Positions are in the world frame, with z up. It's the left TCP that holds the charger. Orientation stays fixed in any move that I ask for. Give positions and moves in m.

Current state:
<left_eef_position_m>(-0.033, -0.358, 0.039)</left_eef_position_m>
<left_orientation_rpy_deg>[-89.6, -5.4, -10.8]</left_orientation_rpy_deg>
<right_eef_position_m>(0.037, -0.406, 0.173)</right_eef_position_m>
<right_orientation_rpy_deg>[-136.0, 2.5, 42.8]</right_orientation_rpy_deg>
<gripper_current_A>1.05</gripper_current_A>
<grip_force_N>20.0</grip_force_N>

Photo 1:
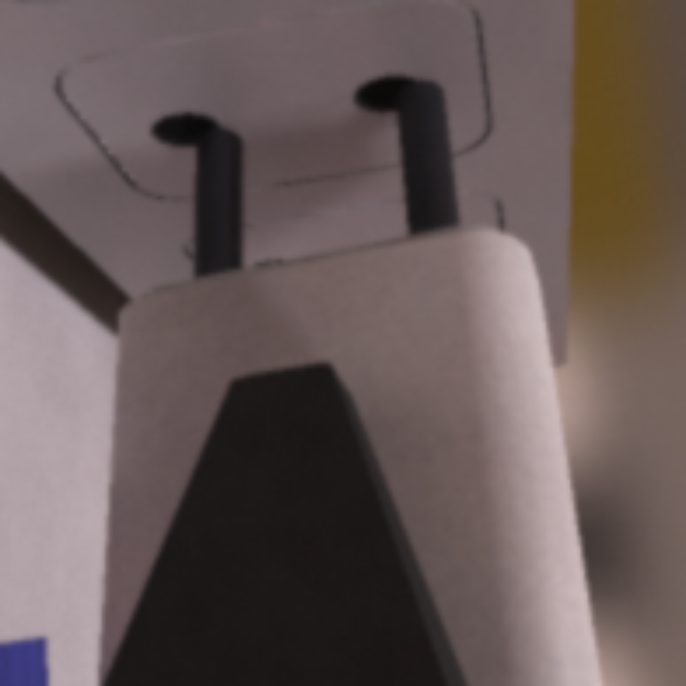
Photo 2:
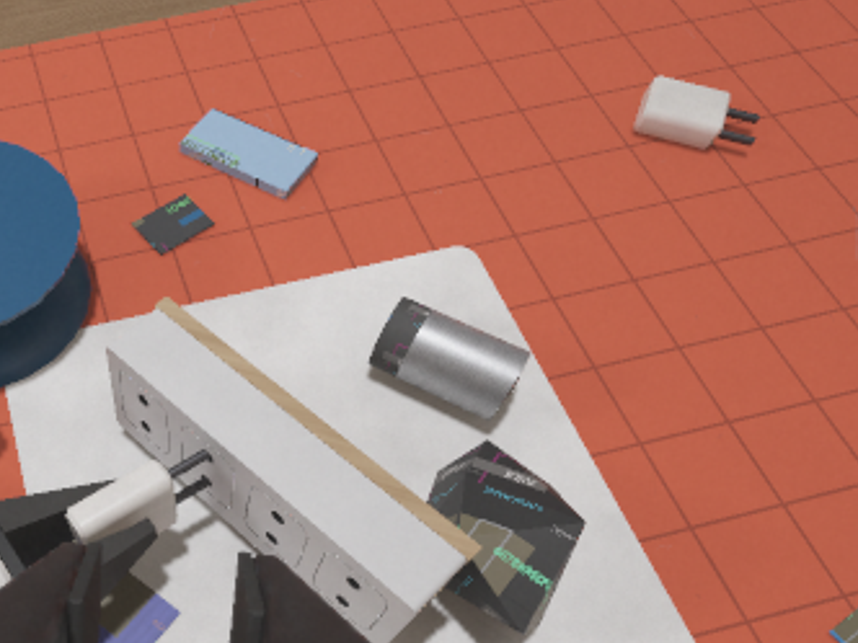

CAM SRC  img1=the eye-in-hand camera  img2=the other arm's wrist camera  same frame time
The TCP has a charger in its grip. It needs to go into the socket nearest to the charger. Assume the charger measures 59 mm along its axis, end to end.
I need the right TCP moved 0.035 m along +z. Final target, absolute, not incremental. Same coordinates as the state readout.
(0.037, -0.406, 0.208)
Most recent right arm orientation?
[-136.0, 2.5, 42.8]
